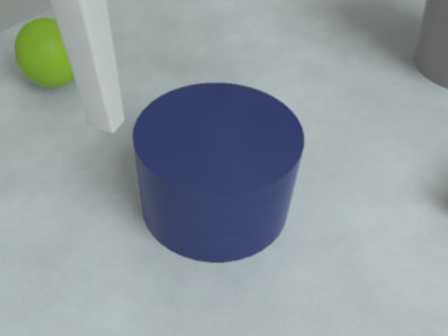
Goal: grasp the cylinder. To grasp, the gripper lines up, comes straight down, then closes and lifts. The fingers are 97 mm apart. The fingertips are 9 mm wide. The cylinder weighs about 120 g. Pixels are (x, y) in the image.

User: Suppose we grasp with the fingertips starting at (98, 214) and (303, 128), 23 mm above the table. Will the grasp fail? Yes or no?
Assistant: No
